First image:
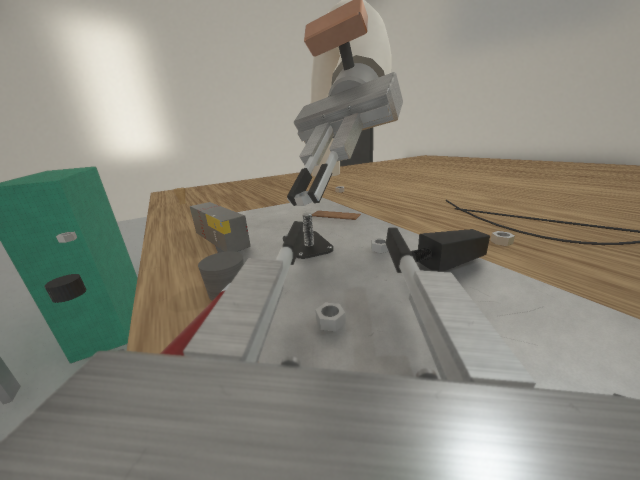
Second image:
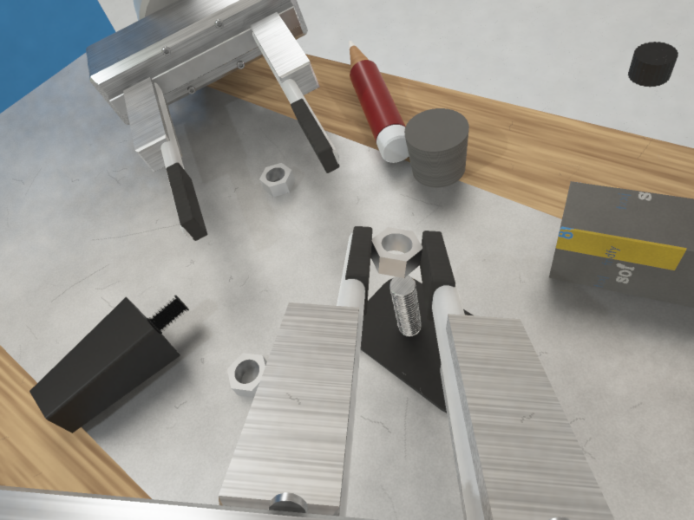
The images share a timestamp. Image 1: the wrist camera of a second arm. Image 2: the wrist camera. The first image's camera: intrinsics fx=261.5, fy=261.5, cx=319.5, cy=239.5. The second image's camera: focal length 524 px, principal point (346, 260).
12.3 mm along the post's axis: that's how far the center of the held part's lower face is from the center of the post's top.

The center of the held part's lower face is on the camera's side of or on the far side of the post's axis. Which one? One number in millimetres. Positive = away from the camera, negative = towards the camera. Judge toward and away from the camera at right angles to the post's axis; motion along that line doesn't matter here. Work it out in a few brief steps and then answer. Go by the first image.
The first image: leading end at (306, 202), post at (307, 213)
The second image: leading end at (395, 260), post at (402, 284)
Let g be the gap along the axis, d the offset away from the first image's camera, and s the offset to the right in the first image
s ≈ -0.1 mm
In the first image it looks 11.0 mm out along the axis: 0.96 g + 0.28 d = 11.0
In the second image it looks 8.9 mm out along the axis: 0.55 g - 0.76 d - 0.35 s = 8.9
Solving: g = 12.3 mm, d = -2.8 mm
So: -2.8
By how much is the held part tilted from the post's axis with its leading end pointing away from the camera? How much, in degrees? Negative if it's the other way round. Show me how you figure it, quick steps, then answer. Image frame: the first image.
If it were straight, the held part would be seen about 76° from end-on
It's seen about 73° from end-on
Its tail end leans 76 - 73 = 3° towards the camera, so its leading end points away from the camera
So: 3
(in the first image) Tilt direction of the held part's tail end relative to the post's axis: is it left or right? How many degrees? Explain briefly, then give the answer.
Leading end at (306, 202)
10 mm back along its center line: (302, 192)
If it were straight, that would be at (305, 192)
The difference has a component of 2.7 px left
At about 1.06 px/mm, that's 2.7 / 1.06 = 2.5 mm
Its tail end leans asin(2.5 / 10) = 14° that way, so its leading end points right
So: Left, 14°
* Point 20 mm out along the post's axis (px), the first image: (305, 193)
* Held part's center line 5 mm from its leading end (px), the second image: (396, 250)
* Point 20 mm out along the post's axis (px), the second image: (396, 253)
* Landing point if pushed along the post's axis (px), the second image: (398, 279)
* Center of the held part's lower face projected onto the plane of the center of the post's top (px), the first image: (307, 214)
